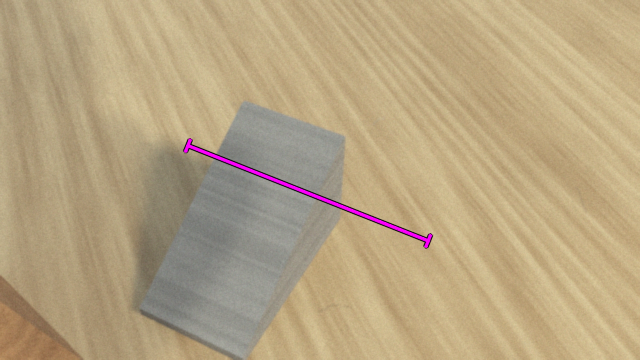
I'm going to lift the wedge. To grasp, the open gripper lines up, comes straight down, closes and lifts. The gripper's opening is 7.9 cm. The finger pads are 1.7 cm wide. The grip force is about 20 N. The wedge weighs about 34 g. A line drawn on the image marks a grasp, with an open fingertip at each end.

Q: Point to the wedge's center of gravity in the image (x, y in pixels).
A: (259, 218)

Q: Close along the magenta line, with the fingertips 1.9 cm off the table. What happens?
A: It's held firmly, and lifts cleanly.
